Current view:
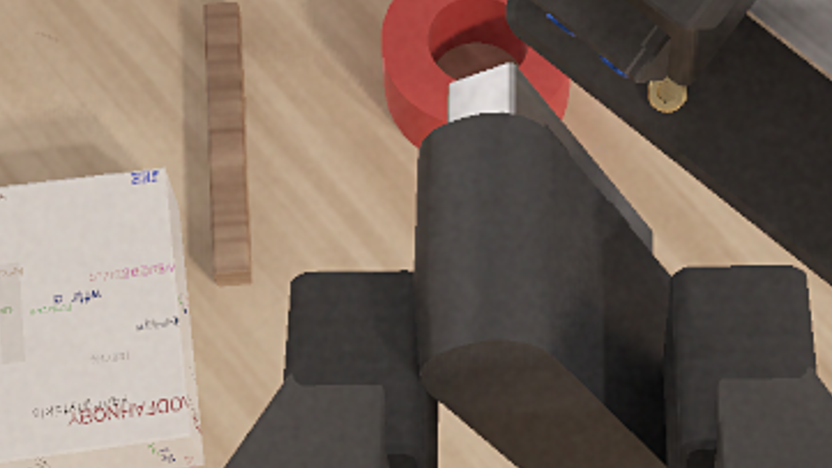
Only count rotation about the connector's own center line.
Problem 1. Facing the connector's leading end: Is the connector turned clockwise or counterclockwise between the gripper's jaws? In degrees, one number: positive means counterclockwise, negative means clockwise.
-27.0
